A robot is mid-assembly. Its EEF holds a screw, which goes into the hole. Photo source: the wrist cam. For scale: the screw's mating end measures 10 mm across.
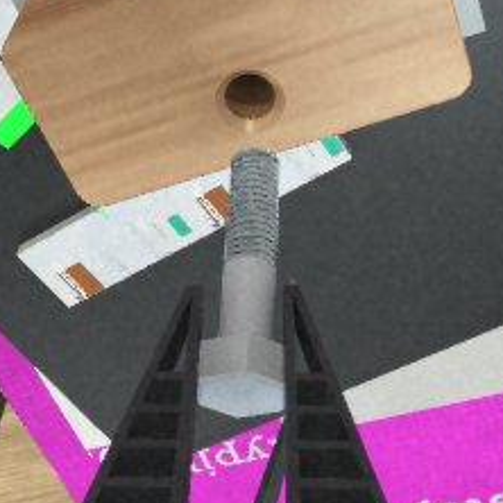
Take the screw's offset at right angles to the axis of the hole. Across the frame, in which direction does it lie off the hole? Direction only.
right

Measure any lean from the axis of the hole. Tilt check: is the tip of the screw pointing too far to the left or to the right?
right

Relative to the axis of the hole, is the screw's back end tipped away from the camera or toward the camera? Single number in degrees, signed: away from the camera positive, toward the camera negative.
19

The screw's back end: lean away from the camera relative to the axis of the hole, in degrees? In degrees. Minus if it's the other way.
19

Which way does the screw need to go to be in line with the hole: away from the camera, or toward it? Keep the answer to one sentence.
It needs to go toward the camera.

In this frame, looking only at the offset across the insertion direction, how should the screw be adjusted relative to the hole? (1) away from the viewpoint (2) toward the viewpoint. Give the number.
2

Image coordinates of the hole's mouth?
[250, 101]

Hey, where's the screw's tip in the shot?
[256, 162]

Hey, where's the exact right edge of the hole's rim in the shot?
[275, 102]

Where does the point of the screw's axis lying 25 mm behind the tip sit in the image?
[249, 268]

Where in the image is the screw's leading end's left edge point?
[231, 161]

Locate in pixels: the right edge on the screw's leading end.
[280, 163]

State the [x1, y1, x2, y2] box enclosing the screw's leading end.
[231, 146, 280, 177]

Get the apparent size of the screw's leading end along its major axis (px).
48

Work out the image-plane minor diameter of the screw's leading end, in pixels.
30

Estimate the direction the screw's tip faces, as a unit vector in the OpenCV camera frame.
[0.04, -0.83, 0.56]

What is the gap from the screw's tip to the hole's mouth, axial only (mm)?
13.0

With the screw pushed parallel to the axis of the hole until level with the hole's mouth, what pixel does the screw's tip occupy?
[256, 129]

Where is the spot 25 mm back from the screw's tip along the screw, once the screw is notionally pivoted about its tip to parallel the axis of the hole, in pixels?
[254, 237]
